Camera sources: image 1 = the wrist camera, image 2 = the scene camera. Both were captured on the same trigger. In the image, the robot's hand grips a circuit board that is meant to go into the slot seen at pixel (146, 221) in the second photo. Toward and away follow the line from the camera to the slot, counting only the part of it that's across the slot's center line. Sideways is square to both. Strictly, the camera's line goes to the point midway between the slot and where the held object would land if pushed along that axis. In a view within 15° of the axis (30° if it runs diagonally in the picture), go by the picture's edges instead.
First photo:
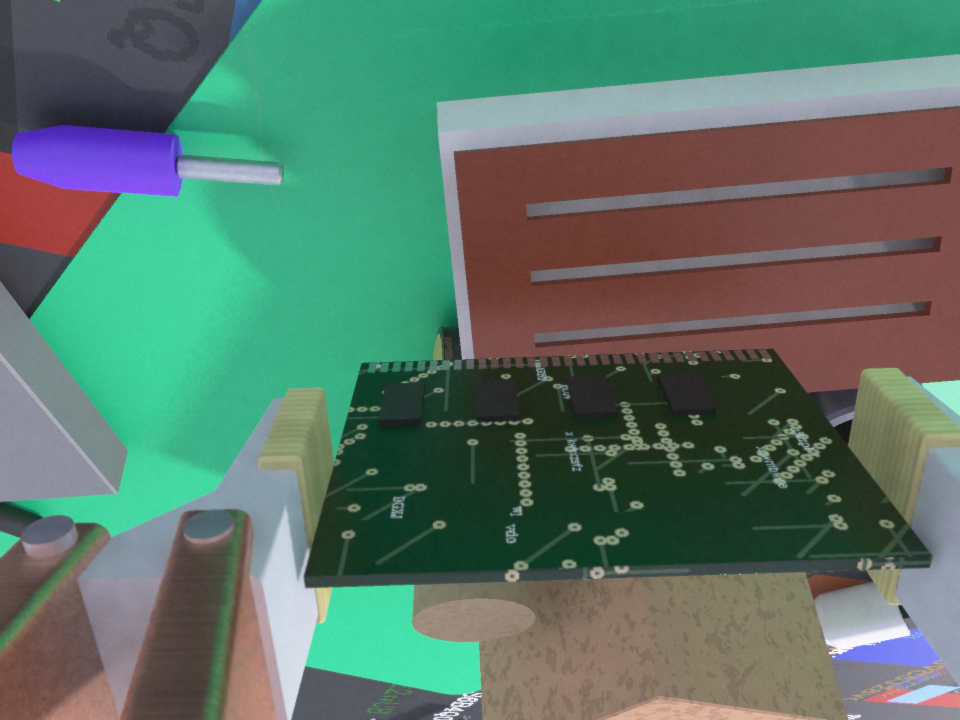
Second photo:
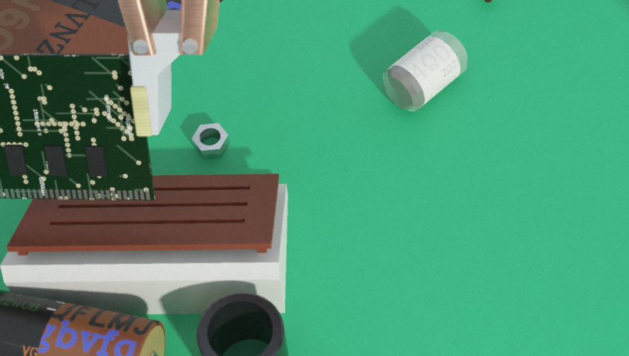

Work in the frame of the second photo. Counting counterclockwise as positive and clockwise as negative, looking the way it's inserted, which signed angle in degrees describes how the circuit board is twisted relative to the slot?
-3°
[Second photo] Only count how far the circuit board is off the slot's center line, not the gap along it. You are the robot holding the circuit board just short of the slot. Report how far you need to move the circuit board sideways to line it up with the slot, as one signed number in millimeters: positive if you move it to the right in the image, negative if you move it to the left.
+28 mm
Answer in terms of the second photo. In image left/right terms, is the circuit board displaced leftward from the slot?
Yes
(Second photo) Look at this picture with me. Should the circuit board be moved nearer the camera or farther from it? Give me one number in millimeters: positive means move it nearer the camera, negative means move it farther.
+9 mm
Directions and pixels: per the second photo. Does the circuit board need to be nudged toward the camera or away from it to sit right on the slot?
Toward it
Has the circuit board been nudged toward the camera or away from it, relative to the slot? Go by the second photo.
Away from it
